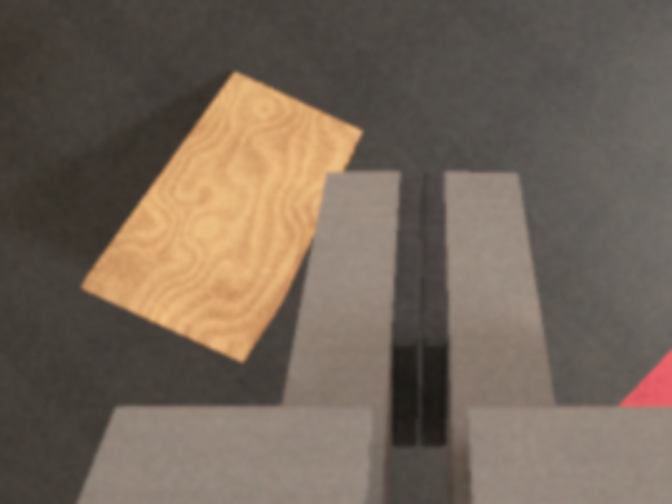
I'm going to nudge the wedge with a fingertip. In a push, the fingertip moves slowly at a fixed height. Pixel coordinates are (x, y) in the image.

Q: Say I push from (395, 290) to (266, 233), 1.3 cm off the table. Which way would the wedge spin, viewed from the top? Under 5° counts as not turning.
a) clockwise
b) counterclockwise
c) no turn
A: c
